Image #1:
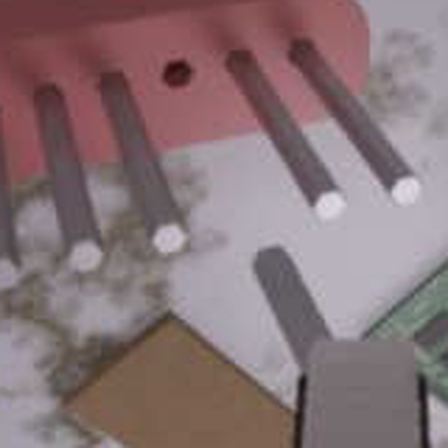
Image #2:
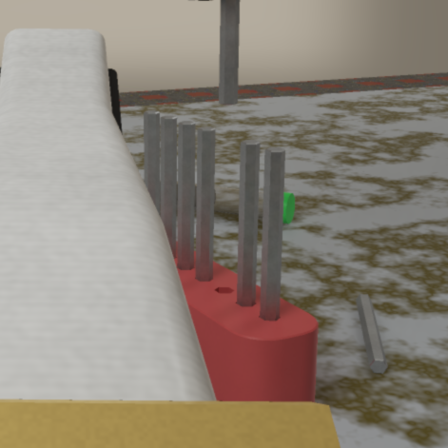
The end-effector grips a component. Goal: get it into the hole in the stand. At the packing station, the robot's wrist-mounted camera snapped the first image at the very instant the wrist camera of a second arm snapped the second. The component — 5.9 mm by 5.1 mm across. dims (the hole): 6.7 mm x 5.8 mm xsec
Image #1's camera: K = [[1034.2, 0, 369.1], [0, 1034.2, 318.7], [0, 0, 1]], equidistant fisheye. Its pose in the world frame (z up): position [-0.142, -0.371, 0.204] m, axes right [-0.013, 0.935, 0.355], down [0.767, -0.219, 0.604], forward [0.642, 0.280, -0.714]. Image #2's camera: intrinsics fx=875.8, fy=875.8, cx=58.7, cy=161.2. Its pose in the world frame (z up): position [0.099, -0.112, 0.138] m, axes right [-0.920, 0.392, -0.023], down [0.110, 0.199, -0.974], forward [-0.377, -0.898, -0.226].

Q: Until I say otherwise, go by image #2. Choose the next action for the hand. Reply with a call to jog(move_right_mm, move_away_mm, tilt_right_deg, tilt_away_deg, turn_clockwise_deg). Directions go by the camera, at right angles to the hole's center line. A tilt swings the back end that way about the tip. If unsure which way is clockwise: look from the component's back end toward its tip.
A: jog(0.0, 0.0, 0, 0, 0)
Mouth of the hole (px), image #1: (177, 74)
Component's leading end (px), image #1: (270, 259)
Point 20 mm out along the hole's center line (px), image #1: (201, 121)
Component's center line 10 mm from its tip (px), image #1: (291, 302)
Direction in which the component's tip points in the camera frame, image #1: [-0.35, -0.60, 0.72]
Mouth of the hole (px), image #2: (224, 290)
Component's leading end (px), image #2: (228, 103)
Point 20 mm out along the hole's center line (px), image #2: (225, 232)
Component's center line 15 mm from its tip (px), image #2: (229, 56)
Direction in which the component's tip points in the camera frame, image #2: [0.02, 0.97, 0.22]
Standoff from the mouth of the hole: 62 mm
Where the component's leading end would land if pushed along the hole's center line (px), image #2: (224, 290)
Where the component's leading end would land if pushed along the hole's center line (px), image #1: (177, 74)
